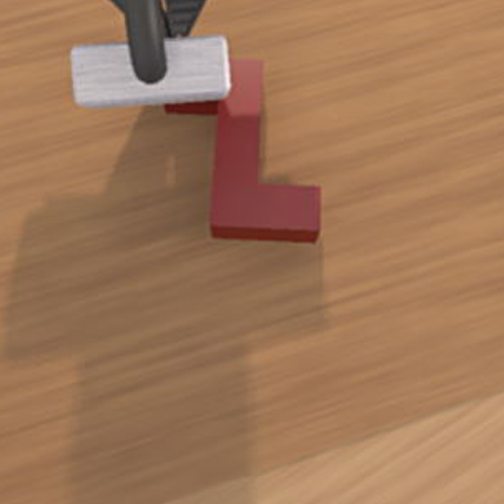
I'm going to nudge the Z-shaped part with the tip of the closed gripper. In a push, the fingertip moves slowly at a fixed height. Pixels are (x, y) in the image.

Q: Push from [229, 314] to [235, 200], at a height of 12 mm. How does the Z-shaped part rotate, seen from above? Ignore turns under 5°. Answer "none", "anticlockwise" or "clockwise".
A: none

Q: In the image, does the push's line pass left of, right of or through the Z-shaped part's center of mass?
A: Through it

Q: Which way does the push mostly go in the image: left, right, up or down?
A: up
